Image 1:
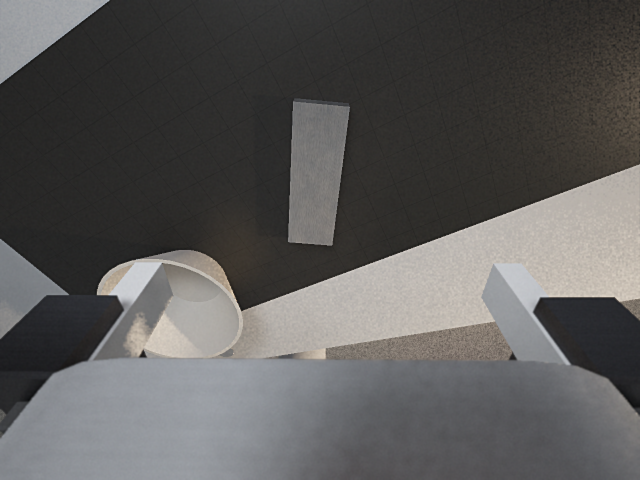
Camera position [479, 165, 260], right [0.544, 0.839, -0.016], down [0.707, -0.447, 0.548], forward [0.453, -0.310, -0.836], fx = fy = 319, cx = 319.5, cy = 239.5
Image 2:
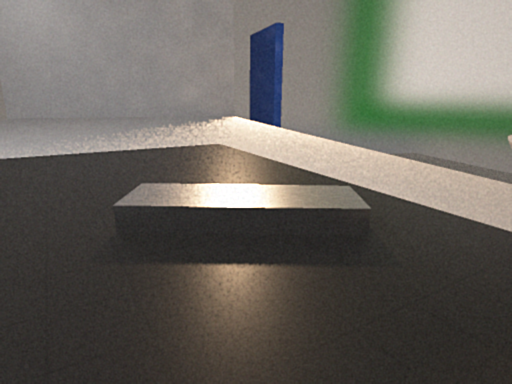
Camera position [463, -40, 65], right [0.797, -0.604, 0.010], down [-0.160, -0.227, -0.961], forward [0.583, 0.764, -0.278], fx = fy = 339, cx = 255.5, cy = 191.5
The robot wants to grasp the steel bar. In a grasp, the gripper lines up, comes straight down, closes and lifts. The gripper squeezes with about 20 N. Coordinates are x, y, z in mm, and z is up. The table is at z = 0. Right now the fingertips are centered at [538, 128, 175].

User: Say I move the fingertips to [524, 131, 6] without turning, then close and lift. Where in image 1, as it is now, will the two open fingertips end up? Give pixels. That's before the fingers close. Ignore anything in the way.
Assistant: [249, 120] and [391, 119]

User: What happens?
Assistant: It swings in the fingers, since they grip too far from its center of mass.
